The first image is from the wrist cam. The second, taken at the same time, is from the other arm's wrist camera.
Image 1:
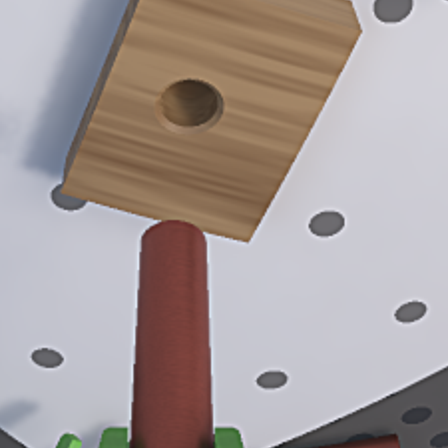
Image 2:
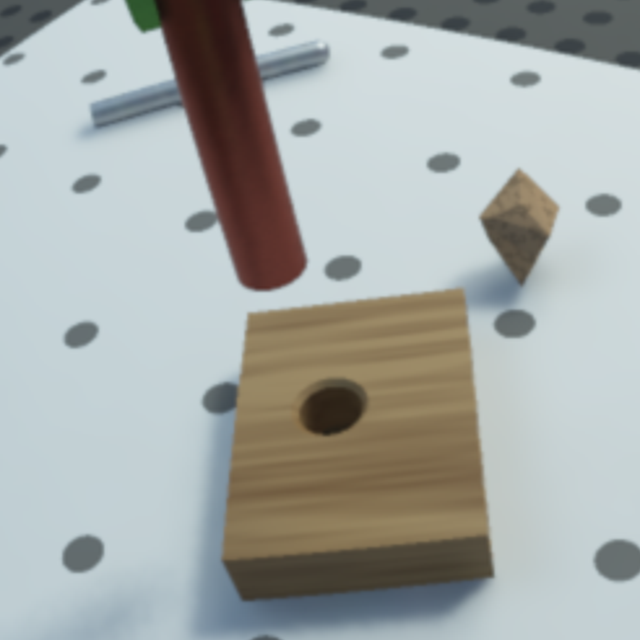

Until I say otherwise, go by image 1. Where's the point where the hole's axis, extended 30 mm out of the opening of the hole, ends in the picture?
(191, 201)
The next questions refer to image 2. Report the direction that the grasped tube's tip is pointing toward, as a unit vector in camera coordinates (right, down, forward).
[0.08, 0.74, 0.67]
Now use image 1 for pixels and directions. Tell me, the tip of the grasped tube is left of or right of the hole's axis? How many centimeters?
0.33 cm left
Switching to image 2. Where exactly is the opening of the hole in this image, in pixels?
(329, 406)
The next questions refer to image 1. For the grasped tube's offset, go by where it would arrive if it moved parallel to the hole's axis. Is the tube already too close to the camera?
No
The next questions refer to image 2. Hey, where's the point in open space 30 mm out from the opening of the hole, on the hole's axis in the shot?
(295, 284)
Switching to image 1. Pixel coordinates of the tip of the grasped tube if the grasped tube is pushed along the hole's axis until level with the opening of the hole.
(173, 120)
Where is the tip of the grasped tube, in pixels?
(173, 244)
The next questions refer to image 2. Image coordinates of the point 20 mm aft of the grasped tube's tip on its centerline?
(241, 161)
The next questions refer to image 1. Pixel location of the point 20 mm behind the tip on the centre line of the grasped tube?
(172, 326)
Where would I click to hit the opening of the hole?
(188, 107)
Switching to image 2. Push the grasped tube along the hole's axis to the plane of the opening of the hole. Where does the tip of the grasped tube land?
(319, 425)
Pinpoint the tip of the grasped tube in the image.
(271, 267)
